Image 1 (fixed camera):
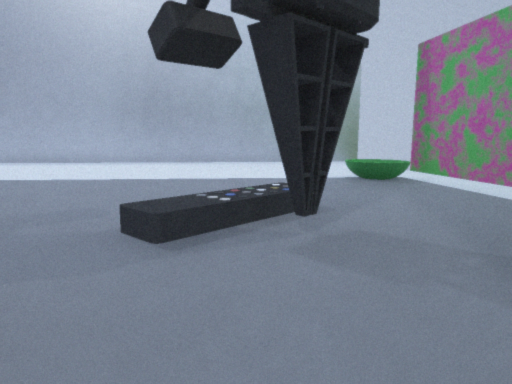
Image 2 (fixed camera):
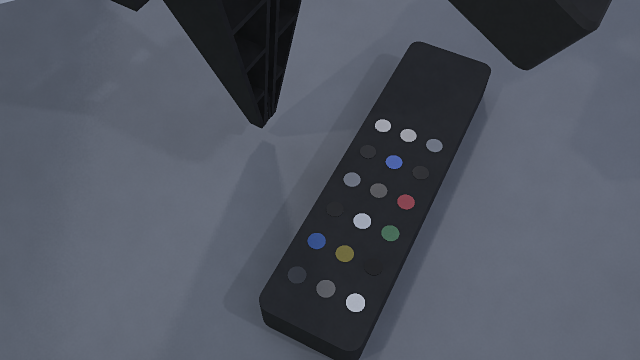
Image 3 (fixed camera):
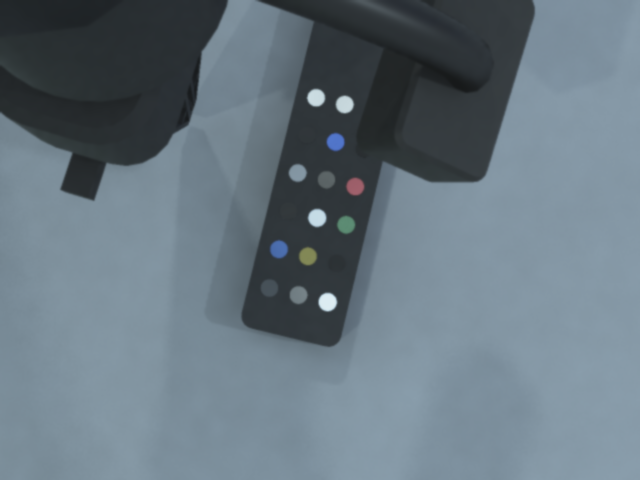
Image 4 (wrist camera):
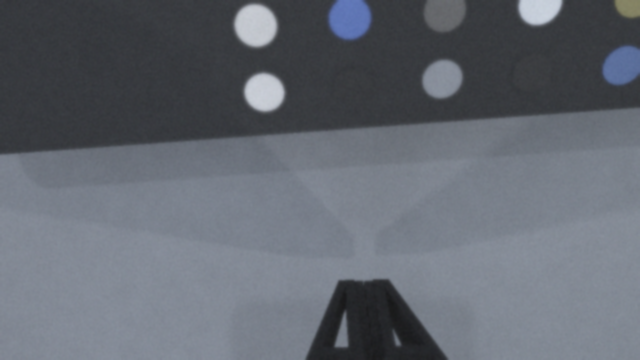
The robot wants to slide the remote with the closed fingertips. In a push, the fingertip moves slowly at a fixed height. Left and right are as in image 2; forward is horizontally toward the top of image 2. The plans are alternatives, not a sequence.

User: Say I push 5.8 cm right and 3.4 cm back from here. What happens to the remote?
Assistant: It slides along with almost no turn.

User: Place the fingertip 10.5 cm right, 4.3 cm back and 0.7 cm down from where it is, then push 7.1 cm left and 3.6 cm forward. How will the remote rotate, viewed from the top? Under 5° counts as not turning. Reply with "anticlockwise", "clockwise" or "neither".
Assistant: anticlockwise

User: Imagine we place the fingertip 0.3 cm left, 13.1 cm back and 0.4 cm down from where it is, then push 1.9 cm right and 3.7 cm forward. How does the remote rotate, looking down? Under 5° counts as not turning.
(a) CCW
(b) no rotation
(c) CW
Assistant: b

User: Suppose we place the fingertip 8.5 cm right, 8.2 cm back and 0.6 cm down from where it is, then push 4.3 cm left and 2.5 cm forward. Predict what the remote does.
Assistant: It slides, and turns clockwise by about 15° (seen from above).

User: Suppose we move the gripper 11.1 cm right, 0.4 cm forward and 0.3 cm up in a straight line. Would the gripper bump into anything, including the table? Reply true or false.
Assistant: true

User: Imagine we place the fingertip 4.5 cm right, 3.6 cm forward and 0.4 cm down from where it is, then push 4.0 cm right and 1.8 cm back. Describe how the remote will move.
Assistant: It slides, and turns clockwise by about 15° (seen from above).
